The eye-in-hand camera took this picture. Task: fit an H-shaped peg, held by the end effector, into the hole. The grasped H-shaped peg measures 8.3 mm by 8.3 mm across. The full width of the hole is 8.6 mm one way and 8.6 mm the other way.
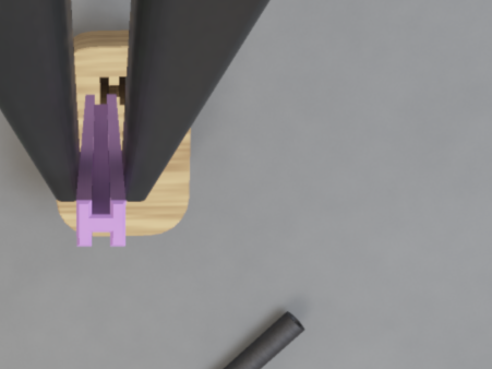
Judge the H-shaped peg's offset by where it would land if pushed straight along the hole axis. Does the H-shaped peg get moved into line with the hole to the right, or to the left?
right

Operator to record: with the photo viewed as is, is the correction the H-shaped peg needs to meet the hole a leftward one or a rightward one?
Rightward

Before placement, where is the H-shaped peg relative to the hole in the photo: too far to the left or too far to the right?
It's too far to the left.

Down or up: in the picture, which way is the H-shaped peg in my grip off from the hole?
down

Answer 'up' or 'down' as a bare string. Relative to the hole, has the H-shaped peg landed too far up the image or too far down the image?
down

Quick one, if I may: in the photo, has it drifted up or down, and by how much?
Down, 1 mm
